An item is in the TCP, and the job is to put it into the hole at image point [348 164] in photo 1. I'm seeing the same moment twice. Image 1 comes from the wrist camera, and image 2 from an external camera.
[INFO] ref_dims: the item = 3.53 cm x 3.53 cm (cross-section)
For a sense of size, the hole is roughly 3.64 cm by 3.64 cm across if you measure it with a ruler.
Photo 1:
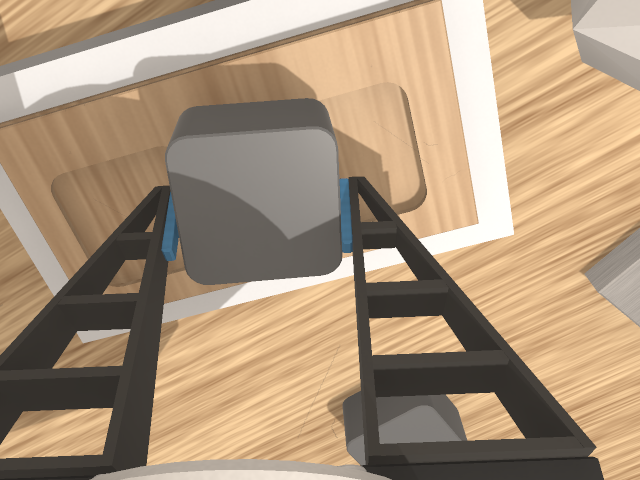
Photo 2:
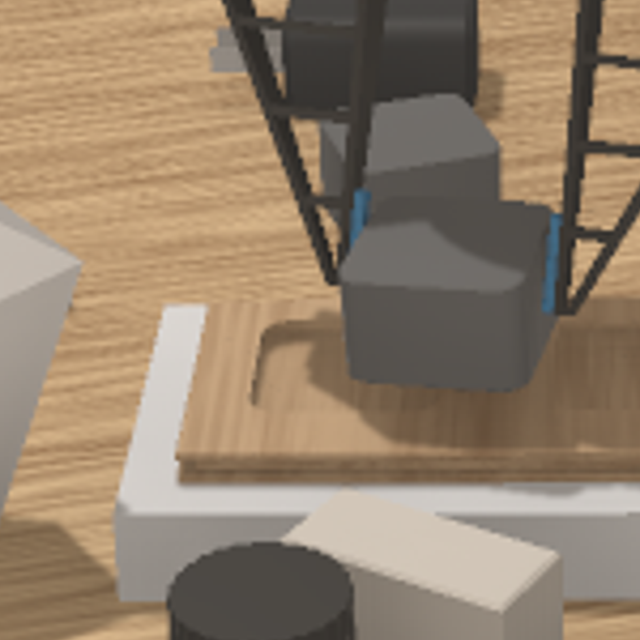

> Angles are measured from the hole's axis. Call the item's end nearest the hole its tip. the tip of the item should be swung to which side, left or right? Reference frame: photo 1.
right
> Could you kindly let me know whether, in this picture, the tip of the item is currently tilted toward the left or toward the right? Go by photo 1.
The tip is tilted toward the left.
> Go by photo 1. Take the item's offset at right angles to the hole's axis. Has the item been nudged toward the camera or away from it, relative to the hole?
Toward it
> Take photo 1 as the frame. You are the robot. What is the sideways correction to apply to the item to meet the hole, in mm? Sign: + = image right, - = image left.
+22.4 mm
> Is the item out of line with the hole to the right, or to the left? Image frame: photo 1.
left
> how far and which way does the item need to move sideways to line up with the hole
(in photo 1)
22.4 mm right
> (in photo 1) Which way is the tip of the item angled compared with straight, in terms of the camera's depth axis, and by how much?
Away from the camera, 2°
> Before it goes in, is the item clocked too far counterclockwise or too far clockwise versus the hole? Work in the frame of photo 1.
clockwise
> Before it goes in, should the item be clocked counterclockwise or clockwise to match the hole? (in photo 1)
counterclockwise
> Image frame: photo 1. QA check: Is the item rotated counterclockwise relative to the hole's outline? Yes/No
No
